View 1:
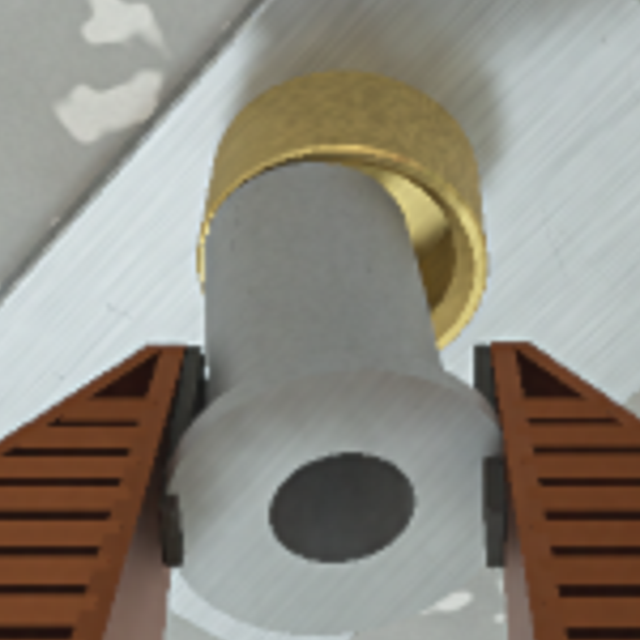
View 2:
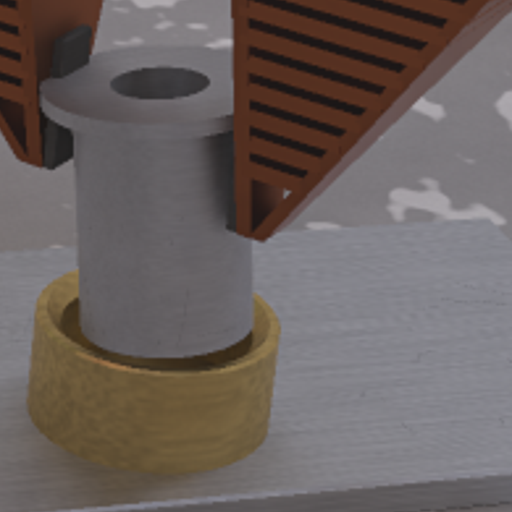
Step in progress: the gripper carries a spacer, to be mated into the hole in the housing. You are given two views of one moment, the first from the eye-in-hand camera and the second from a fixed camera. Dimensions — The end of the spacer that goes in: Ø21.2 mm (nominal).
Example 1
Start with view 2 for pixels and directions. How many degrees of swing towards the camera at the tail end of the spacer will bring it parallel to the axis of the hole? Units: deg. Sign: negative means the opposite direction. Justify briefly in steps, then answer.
If it were straight, the spacer would be seen about 63° from end-on
It's seen about 66° from end-on
Its tail end leans 66 - 63 = 3° further from the camera, so its leading end points nearer to the camera
Answer: +3

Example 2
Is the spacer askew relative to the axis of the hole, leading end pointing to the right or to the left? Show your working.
Leading end at (166,322)
30 mm back along its center line: (160,93)
If it were straight, that would be at (191,100)
The difference has a component of 31.9 px to the left
At about 8.41 px/mm, that's 31.9 / 8.41 = 3.8 mm
Its tail end leans asin(3.8 / 30) = 7° that way, so its leading end points to the right
Answer: Right

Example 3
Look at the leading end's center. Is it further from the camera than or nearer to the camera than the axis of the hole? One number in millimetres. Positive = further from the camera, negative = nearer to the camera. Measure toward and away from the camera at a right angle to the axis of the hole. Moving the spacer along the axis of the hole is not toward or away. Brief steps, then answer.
View 2: leading end at (166,322), hole at (158,314)
View 1: leading end at (306,249), hole at (341,269)
Let g be the gap along the axis, d the offset away from view 2's camera, and s the offset to the right in view 2
s ≈ 1.2 mm
In view 2 it looks -0.9 mm out along the axis: 0.89 g + 0.46 d = -0.9
In view 1 it looks -3.6 mm across the axis (right is positive): 0.51 d - 0.86 s = -3.6
Solving: g = 1.6 mm, d = -5.0 mm
Answer: -5.0
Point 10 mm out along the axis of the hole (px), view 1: (339,340)
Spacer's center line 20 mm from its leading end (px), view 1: (327,400)
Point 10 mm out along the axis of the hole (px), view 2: (166,243)
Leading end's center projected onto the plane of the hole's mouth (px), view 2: (165,334)
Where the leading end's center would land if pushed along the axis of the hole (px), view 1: (307,238)
